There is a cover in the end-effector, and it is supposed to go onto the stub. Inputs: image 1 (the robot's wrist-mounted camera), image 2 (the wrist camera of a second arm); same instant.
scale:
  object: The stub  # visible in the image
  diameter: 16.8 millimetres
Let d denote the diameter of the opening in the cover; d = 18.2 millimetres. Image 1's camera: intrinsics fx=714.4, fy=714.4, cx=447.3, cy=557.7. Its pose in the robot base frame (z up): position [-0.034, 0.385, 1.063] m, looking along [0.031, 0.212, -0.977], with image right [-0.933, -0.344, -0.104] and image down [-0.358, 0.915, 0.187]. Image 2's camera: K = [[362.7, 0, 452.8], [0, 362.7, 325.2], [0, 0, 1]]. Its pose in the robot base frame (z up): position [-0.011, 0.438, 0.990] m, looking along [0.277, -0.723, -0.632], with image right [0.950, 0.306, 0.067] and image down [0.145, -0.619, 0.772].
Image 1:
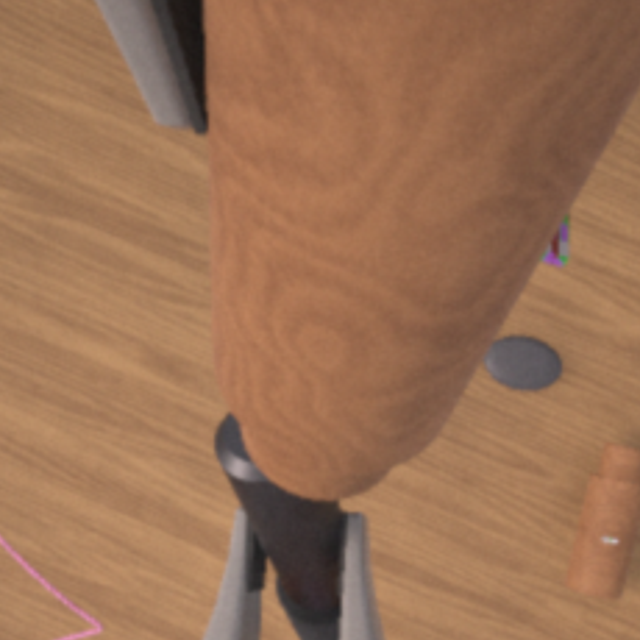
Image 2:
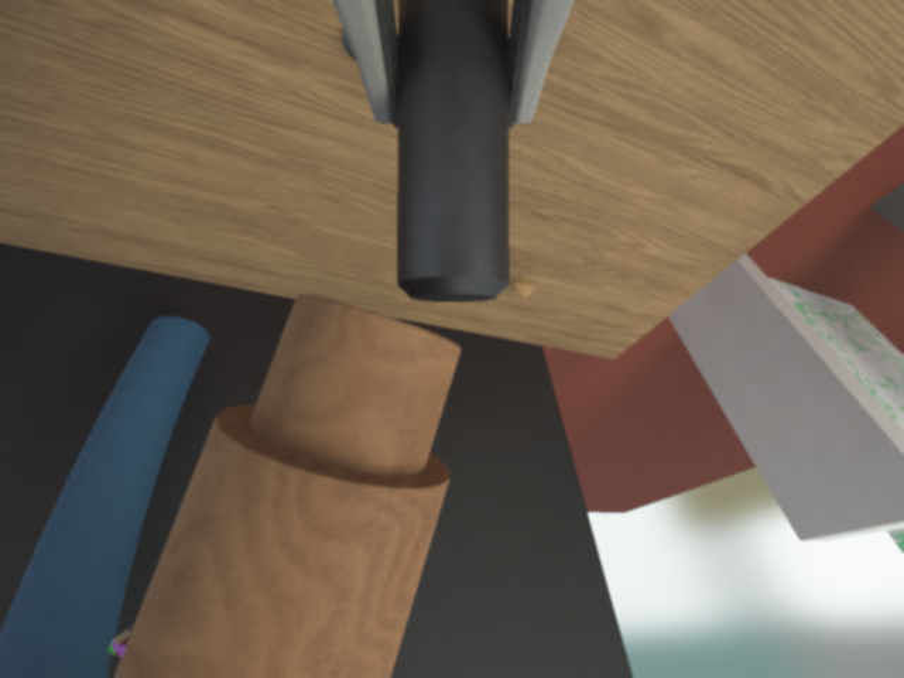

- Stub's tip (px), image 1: (263, 429)
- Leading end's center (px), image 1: (323, 427)
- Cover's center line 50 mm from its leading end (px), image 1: (395, 152)
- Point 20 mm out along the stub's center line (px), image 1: (228, 337)
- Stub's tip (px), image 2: (453, 298)
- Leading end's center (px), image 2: (382, 323)
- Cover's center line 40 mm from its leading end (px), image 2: (283, 613)
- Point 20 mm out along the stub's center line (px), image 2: (453, 432)
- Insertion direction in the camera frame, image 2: [0.00, -1.00, 0.03]
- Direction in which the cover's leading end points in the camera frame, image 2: [0.30, -0.95, 0.13]
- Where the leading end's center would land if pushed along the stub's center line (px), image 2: (382, 297)
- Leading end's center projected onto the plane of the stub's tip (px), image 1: (327, 442)

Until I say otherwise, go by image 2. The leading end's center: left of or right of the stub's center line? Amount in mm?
Left, 10 mm

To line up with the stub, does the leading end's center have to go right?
Yes

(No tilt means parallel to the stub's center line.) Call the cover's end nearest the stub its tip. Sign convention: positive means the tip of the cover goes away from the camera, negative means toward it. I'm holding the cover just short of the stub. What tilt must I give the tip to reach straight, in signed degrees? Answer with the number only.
-5

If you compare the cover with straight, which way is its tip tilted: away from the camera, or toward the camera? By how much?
Away from the camera, 5 degrees

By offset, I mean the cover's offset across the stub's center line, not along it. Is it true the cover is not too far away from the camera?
Yes

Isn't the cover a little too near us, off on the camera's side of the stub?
Yes

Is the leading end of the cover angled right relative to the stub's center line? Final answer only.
Yes

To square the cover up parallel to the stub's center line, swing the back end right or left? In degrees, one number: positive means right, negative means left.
18
